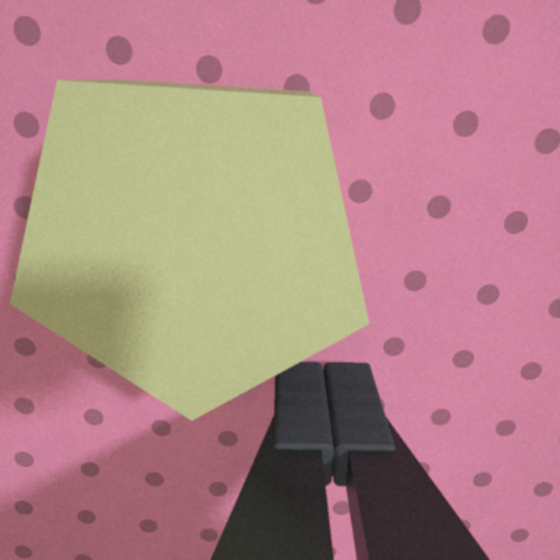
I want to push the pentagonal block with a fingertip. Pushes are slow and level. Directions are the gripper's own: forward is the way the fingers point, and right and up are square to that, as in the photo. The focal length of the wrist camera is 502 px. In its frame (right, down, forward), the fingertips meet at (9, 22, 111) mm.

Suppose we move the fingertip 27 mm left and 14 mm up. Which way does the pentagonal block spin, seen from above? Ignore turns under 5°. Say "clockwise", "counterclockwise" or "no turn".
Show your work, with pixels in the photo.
The push goes from (322, 378) to (195, 320).
In the photo, it goes mostly left.
The center of mass is at (203, 232). Projected to the push's height, it's at (210, 220).
The push's line passes below the center of mass.
Pushing left, below the center of mass, turns it clockwise.
Answer: clockwise
